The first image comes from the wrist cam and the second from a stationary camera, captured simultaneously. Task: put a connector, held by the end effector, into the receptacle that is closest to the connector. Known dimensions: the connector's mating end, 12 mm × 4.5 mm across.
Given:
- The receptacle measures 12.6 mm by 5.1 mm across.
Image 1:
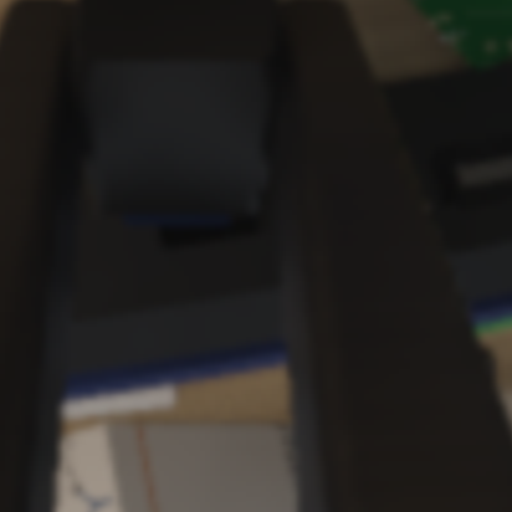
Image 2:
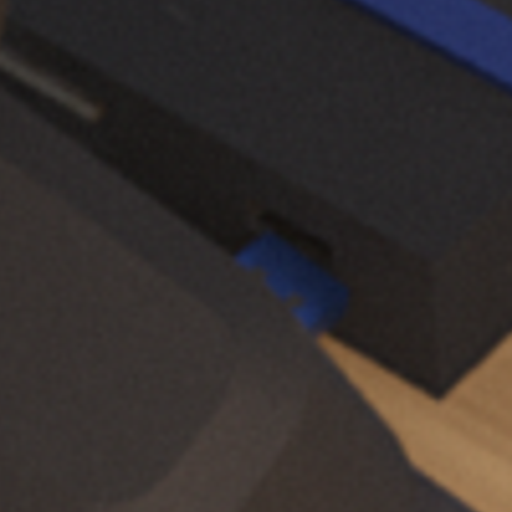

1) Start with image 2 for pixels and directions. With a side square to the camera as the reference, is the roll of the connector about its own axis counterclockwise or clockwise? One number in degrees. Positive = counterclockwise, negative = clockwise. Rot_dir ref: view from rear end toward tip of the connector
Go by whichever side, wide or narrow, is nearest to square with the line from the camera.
23
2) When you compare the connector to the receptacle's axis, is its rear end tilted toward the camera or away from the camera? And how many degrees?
toward, 2°
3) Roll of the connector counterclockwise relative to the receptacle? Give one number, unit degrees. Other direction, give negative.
-10
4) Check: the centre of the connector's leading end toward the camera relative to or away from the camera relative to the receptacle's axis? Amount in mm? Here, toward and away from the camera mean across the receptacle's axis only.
toward, 1 mm
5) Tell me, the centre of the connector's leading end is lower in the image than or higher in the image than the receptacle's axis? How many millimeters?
lower, 4 mm
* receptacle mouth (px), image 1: [212, 220]
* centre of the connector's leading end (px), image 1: [177, 206]
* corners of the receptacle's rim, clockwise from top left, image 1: [154, 208], [261, 190], [270, 231], [162, 250]
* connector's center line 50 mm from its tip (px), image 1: [177, 21]
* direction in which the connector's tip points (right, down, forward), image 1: [0.00, 0.47, 0.88]
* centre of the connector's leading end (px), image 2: [307, 271]
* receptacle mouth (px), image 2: [290, 236]
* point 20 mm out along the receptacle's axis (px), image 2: [171, 341]
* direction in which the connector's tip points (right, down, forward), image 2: [0.59, -0.61, 0.52]
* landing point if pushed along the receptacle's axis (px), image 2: [317, 262]
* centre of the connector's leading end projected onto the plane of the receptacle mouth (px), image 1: [177, 211]
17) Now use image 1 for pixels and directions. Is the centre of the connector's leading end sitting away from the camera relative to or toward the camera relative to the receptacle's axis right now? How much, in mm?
away, 1 mm
